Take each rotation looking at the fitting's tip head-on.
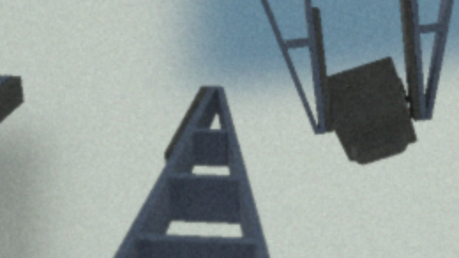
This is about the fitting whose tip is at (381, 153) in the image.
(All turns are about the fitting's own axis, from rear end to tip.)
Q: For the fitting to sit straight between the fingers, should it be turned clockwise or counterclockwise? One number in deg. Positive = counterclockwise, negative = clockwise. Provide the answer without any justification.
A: -16
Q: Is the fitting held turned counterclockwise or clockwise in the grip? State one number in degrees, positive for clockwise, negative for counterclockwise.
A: -16
